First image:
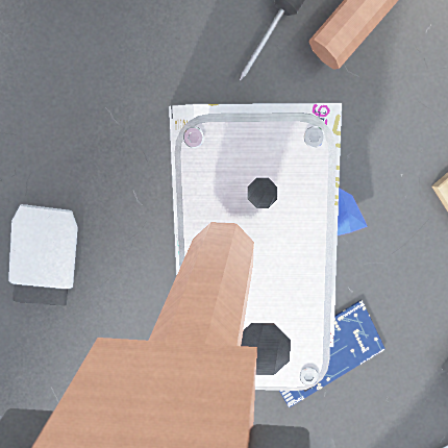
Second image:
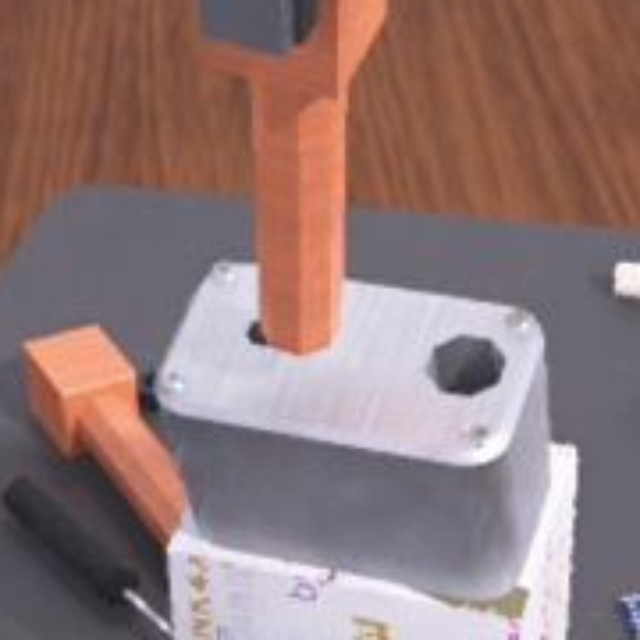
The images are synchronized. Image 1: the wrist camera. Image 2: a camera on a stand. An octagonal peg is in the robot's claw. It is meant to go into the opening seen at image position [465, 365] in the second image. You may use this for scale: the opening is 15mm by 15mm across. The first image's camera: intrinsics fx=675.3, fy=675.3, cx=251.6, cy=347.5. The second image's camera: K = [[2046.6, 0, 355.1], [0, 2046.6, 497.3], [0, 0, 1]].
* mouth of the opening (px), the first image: (262, 349)
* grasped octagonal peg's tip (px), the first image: (223, 252)
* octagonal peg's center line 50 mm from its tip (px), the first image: (196, 346)
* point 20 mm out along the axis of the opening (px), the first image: (256, 376)
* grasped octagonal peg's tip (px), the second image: (300, 325)
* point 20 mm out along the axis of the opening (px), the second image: (458, 296)
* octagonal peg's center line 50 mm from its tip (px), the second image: (299, 133)
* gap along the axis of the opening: 14 mm
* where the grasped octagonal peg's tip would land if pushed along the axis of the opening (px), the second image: (310, 373)
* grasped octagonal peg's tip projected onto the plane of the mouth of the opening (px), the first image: (230, 241)

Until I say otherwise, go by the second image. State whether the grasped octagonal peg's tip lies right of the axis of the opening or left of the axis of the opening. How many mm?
left, 30 mm

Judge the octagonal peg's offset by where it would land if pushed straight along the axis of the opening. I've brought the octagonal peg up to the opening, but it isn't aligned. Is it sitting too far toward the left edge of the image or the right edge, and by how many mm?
The left edge, 30 mm

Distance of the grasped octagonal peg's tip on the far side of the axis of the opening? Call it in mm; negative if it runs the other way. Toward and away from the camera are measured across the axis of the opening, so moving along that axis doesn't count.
4

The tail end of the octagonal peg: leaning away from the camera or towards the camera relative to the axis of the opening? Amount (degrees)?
towards, 1°

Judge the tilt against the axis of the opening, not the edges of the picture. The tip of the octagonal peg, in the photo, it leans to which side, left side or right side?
left

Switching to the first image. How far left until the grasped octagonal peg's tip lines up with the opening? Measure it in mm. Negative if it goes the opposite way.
-18

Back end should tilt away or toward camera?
toward

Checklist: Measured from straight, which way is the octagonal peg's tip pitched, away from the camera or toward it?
The tip is pitched 6° toward the camera.
